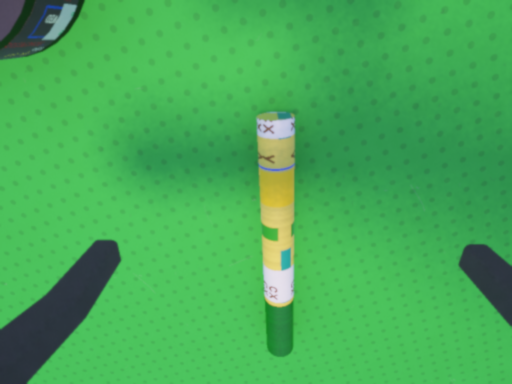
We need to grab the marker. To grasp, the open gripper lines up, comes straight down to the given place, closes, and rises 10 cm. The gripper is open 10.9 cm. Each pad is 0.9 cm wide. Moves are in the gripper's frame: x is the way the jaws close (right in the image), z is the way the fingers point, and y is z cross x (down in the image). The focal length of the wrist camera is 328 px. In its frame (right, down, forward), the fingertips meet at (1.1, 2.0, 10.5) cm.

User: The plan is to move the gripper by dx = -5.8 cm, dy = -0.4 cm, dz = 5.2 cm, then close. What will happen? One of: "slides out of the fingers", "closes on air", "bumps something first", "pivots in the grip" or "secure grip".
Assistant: bumps something first

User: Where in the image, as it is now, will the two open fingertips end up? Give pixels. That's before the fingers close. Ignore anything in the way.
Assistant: (35, 175) and (272, 177)
